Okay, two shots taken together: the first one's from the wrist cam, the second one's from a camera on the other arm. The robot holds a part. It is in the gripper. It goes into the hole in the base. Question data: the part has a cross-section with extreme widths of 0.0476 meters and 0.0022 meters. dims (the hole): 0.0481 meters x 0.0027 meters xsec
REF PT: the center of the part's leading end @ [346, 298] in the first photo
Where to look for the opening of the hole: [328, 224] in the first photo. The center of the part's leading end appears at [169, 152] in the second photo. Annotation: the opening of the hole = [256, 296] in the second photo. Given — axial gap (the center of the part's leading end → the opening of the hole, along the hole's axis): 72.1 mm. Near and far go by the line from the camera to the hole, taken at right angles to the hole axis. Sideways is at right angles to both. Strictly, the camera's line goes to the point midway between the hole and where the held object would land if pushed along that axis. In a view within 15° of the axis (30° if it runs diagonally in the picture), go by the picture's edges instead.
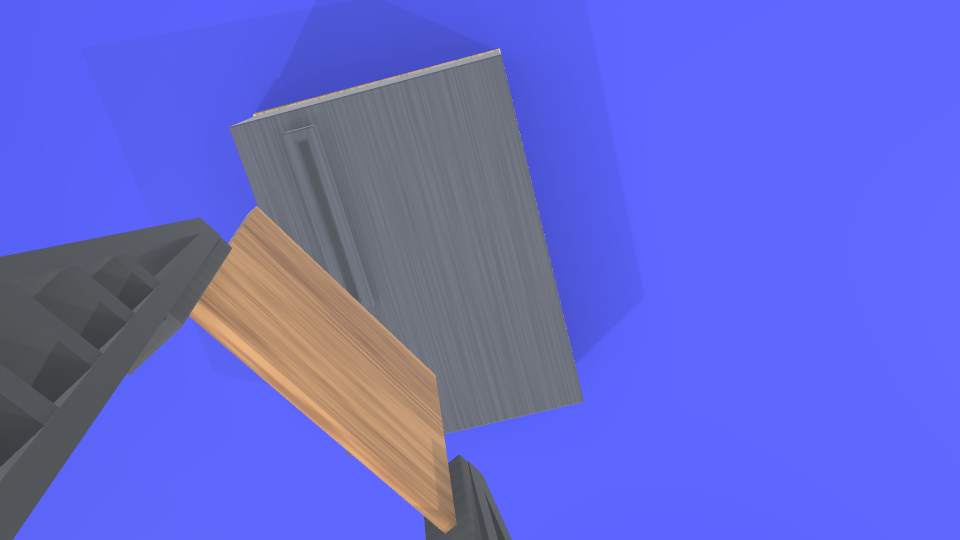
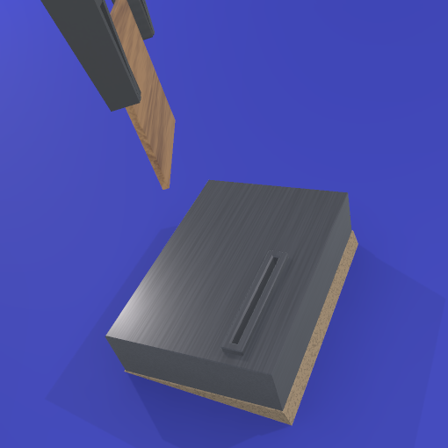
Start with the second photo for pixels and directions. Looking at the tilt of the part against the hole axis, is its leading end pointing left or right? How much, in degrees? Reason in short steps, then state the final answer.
Leading end at [169, 152]
30 mm back along its center line: [134, 70]
If it were straight, that would be at [141, 71]
The difference has a component of 6.1 px left
At about 3.25 px/mm, that's 6.1 / 3.25 = 1.9 mm
Its tail end leans asin(1.9 / 30) = 4° that way, so its leading end points right
Final answer: Right, 4°

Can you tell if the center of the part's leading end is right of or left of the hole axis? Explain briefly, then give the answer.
Leading end at [169, 152], hole at [256, 296]
Gap along the axis ≈ 72.1 mm
Pushed straight in, it lands at [218, 290]
Its miss has a component of 33.7 px left
Scale that way ≈ 2.36 px/mm
Offset = 33.7 / 2.36 = 14.3 mm
Final answer: Left

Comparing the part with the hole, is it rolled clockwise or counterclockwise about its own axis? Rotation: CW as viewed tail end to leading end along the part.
Counterclockwise

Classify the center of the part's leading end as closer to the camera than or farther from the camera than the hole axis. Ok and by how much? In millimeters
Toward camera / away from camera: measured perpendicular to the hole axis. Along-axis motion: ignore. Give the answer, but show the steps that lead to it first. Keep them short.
The second photo: leading end at [169, 152], hole at [256, 296]
The first photo: leading end at [346, 298], hole at [328, 224]
Let g be the gap along the axis, d the offset away from the second photo's camera, and s the offset to the right in the second photo
s ≈ -14.3 mm
In the second photo it looks 55.7 mm out along the axis: 0.67 g + 0.74 d + 0.03 s = 55.7
In the first photo it looks 10.8 mm across the axis (right is positive): 1.0 d - 0.03 s = 10.8
Solving: g = 72.3 mm, d = 10.4 mm
Final answer: Farther, 10.4 mm

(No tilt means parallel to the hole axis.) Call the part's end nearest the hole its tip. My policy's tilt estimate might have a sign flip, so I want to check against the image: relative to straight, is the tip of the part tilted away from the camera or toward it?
The tip is tilted toward the camera.
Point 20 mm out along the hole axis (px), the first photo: [314, 244]
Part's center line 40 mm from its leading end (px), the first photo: [333, 400]
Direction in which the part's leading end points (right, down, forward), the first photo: [-0.12, -0.33, 0.94]
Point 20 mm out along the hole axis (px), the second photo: [246, 263]
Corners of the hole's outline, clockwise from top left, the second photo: [272, 256], [278, 256], [237, 343], [231, 341]
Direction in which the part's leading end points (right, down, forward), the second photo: [0.28, 0.74, 0.62]
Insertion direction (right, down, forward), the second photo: [0.19, 0.70, 0.69]
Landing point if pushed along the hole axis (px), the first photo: [388, 209]

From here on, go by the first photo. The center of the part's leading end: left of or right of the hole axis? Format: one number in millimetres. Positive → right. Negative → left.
12.0
